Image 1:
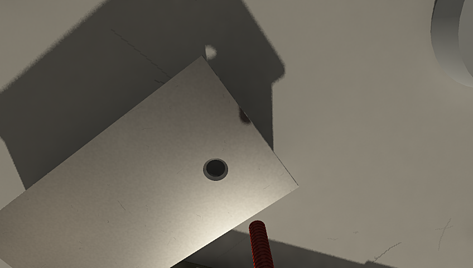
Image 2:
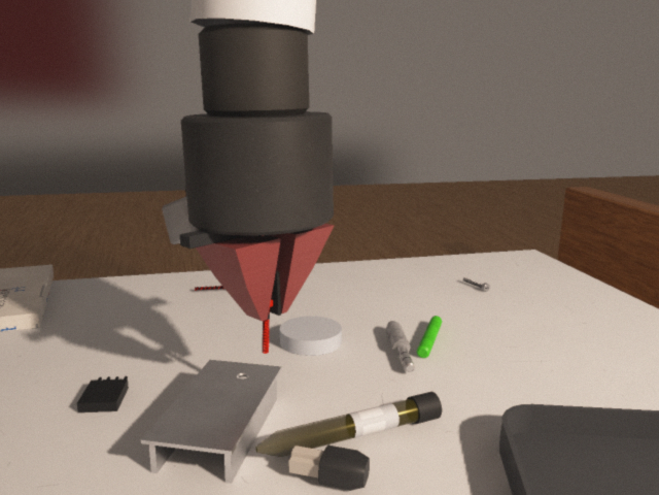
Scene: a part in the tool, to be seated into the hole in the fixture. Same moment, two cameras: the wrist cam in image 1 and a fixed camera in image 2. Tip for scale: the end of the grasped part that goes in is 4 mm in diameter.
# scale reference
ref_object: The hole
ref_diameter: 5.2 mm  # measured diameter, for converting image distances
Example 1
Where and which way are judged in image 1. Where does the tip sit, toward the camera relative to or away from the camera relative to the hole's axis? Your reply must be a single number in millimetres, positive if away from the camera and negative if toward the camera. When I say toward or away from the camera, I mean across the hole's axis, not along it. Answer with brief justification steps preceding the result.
Image 1: tip at (256, 226), hole at (215, 169)
Image 2: tip at (265, 352), hole at (242, 375)
Let g be the gap along the axis, d the offset away from image 1's camera, and s the offset to the right in image 1
s ≈ 9.6 mm
In image 1 it looks 12.5 mm out along the axis: 0.45 g + 0.89 d - 0.12 s = 12.5
In image 2 it looks 12.1 mm out along the axis: 0.89 g - 0.37 d + 0.28 s = 12.1
Solving: g = 14.0 mm, d = 8.3 mm
Final answer: 8.3

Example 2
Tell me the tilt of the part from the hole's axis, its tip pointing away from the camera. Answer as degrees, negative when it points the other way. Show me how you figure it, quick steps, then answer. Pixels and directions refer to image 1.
If it were straight, the part would be seen about 38° from end-on
It's seen about 40° from end-on
Its back end leans 40 - 38 = 2° away from the camera, so its tip points toward the camera
Final answer: -2
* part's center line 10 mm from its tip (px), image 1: (262, 259)
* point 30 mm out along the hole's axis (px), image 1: (209, 248)
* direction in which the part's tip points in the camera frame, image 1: [-0.05, -0.36, 0.93]
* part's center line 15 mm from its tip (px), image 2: (265, 327)
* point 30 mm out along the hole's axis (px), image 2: (241, 326)
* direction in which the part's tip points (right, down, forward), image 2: [-0.05, 0.96, 0.28]
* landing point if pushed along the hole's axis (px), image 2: (265, 375)
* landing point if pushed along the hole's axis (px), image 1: (251, 194)

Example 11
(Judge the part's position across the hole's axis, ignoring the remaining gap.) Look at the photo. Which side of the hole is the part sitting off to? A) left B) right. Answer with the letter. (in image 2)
B

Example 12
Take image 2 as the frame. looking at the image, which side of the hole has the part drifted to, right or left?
right
